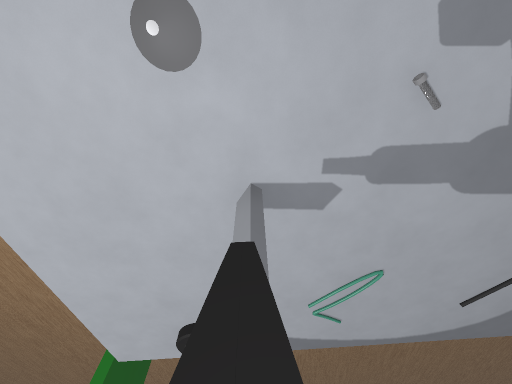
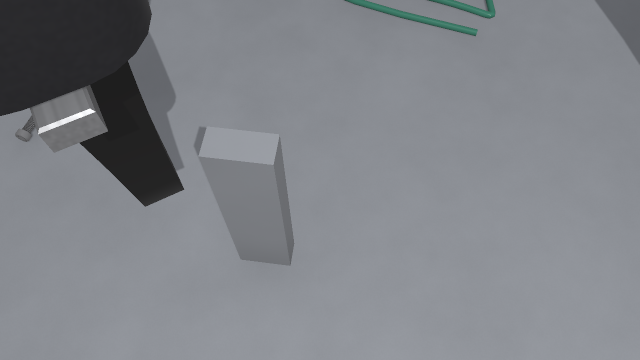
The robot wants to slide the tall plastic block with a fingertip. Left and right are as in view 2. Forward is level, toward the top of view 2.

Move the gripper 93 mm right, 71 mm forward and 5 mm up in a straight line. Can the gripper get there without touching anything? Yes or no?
No
